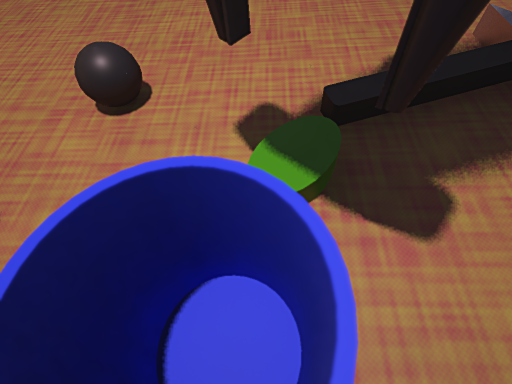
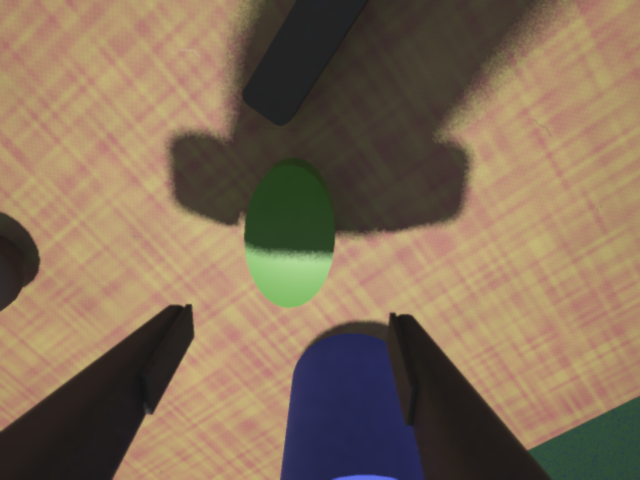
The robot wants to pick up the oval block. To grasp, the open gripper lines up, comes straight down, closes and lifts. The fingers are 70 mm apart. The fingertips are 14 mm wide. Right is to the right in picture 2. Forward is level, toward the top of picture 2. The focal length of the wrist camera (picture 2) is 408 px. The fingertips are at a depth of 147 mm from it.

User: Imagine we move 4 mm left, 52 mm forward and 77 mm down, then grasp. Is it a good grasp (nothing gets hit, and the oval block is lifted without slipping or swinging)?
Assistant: No
